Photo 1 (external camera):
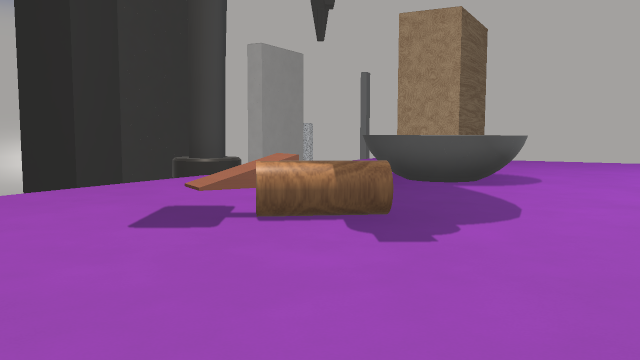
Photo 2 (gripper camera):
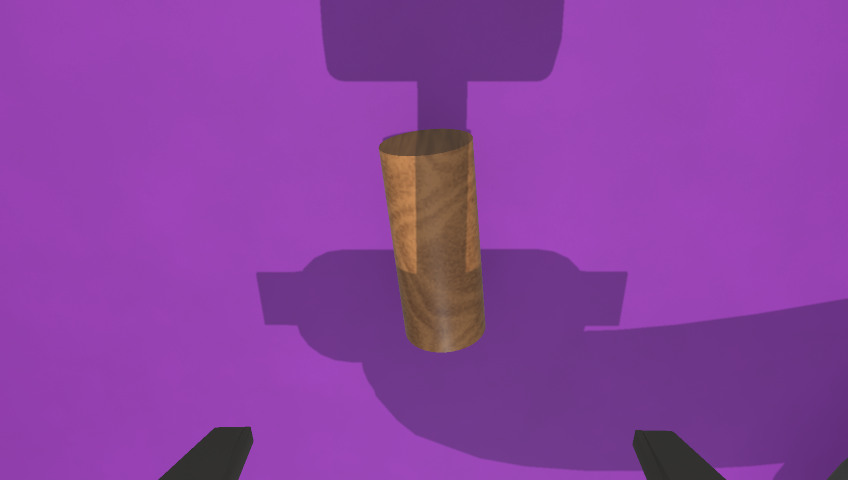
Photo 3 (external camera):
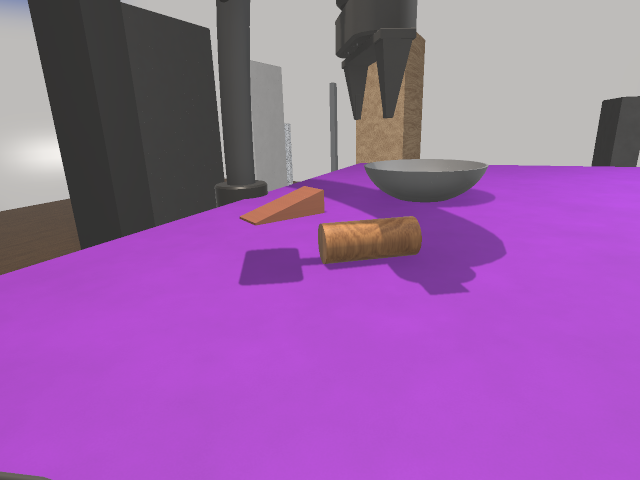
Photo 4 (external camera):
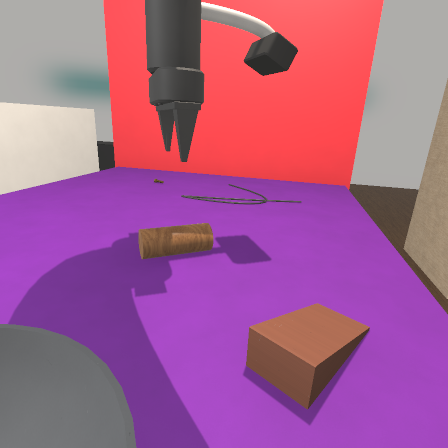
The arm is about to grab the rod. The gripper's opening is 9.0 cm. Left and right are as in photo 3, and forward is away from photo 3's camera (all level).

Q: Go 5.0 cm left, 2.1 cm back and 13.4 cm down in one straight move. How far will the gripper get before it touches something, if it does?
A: About 12.8 cm
